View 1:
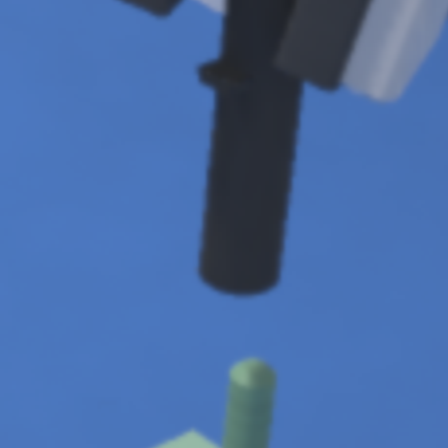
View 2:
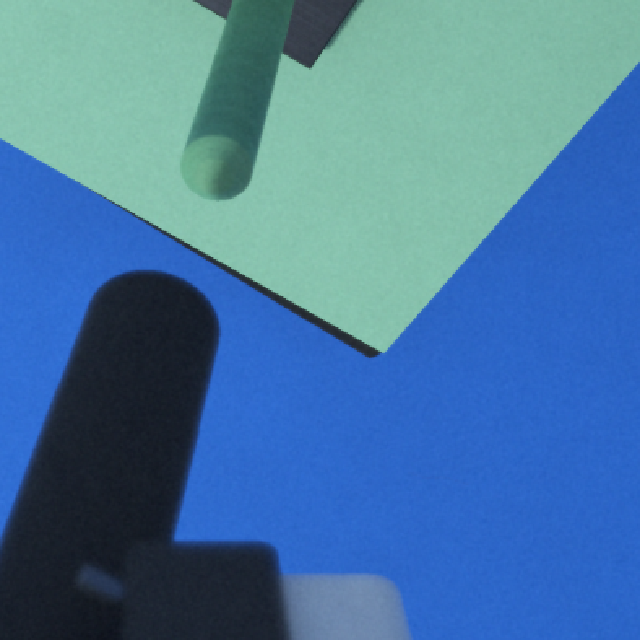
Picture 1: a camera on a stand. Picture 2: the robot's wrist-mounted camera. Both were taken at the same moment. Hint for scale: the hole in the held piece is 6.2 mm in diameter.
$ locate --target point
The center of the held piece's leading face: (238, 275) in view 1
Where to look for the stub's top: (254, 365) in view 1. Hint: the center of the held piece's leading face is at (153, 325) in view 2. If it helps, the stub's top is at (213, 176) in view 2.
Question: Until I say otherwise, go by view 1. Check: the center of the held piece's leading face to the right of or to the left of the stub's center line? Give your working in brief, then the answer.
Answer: Leading end at (238, 275), stub at (254, 365)
Gap along the axis ≈ 14.5 mm
Pushed straight on, it lands at (227, 378)
Its miss has a component of 26.1 px to the left
Scale that way ≈ 8.27 px/mm
Offset = 26.1 / 8.27 = 3.2 mm
Answer: left
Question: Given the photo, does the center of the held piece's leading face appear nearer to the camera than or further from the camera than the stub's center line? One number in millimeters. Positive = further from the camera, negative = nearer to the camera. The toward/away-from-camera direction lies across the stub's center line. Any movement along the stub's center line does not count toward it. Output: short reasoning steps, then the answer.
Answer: View 1: leading end at (238, 275), stub at (254, 365)
View 2: leading end at (153, 325), stub at (213, 176)
Let g be the gap along the axis, d the offset away from view 1's camera, and s the offset to the right in view 1
s ≈ -3.2 mm
In view 1 it looks 10.3 mm out along the axis: 0.84 g + 0.54 d = 10.3
In view 2 it looks 11.3 mm out along the axis: 0.5 g - 0.78 d - 0.38 s = 11.3
Solving: g = 14.6 mm, d = -3.6 mm
Answer: -3.6
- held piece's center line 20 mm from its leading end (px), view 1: (255, 126)
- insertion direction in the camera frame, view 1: [-0.03, 0.84, 0.54]
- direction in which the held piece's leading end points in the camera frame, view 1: [-0.03, 0.84, 0.54]
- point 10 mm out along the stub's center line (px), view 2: (194, 244)
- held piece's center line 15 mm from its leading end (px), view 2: (112, 459)
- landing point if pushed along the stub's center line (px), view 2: (184, 221)
